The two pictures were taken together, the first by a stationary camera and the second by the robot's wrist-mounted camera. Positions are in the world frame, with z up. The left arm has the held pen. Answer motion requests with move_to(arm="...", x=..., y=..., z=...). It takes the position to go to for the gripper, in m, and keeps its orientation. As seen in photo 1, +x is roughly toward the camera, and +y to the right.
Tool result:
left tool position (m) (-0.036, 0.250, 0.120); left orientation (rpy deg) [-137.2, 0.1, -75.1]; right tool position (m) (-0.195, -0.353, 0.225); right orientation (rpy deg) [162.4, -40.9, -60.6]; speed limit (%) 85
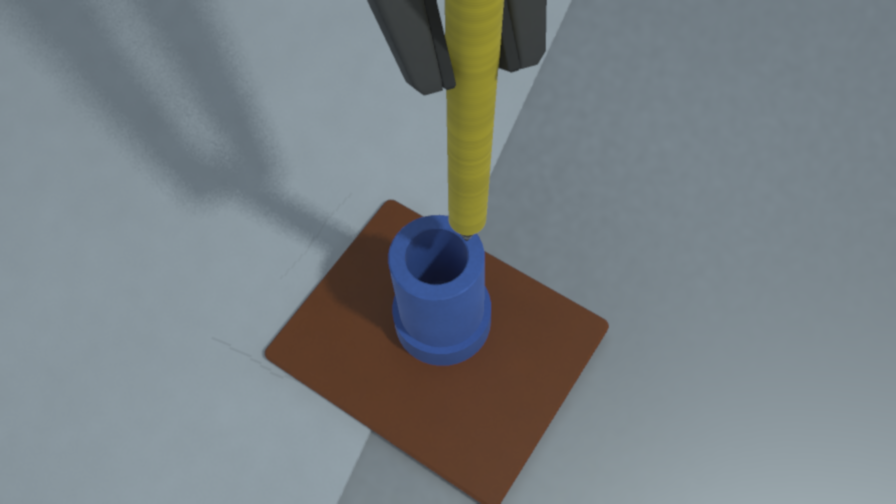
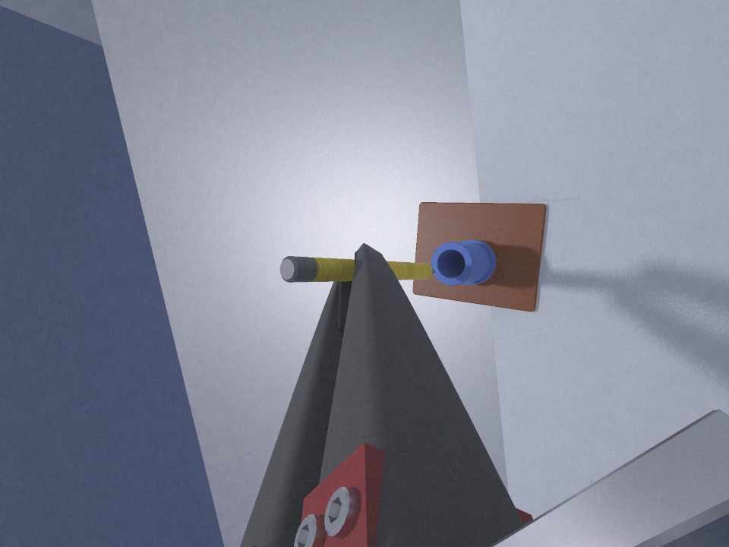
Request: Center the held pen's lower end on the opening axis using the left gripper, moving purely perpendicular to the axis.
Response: move_to(arm="left", x=-0.036, y=0.242, z=0.120)
